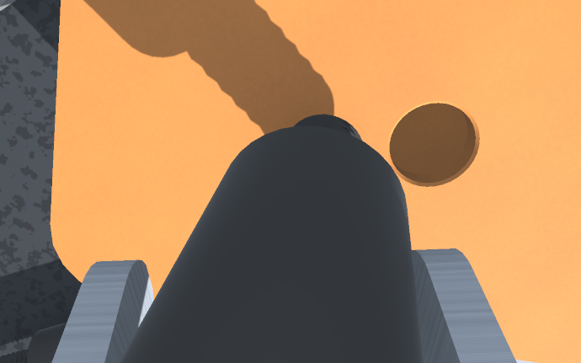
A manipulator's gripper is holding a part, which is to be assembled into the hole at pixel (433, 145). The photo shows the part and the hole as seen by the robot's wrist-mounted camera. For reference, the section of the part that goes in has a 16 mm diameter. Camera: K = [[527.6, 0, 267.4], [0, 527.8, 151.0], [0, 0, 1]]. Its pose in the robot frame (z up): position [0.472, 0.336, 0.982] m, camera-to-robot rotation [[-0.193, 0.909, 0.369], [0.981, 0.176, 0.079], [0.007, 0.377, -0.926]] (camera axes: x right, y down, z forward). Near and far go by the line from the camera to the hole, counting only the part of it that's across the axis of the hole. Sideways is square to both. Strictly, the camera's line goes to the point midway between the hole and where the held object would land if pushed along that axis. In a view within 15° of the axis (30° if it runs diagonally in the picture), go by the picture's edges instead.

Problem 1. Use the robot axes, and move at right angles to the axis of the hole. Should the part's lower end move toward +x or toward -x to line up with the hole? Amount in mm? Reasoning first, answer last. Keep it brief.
Move to the right ≈ 19.1 mm, along [-0.66, 0.75, 0.00]
Move further from the camera ≈ 11.9 mm, along [0.75, 0.66, 0.00]
x: 19.1 × -0.66 + 11.9 × 0.75 = -3.7 mm
Answer: 3.7 mm -x
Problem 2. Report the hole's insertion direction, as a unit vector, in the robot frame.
[0.00, 0.00, -1.00]
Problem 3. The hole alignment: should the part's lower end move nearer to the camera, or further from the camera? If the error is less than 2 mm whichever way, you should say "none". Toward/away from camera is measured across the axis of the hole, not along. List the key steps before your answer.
Tip at [323, 150], hole at [433, 145]
Gap along the axis ≈ 4.3 mm
Pushed straight in, it lands at [321, 142]
Its miss has a component of 54.3 px nearer to the camera
Scale that way ≈ 4.55 px/mm
Offset = 54.3 / 4.55 = 11.9 mm
Answer: further
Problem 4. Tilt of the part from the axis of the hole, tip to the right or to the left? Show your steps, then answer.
Tip at [323, 150]
50 mm back along its center line: [283, 338]
If it were straight, that would be at [373, 329]
The difference has a component of 83.2 px to the left
At about 9.11 px/mm, that's 83.2 / 9.11 = 9.1 mm
Its back end leans asin(9.1 / 50) = 10° that way, so its tip points to the right
Answer: right
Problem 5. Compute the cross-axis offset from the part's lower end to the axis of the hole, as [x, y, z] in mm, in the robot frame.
[-3.7, 22.2, 0.0]
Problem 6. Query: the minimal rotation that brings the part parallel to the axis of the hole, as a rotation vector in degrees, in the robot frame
[-10, -4, 0]
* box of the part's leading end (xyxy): [286, 115, 361, 183]
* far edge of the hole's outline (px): [450, 178]
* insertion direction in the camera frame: [-0.01, -0.38, 0.93]
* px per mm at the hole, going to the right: 5.1
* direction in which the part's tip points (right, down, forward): [0.18, -0.41, 0.89]
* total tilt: 11°
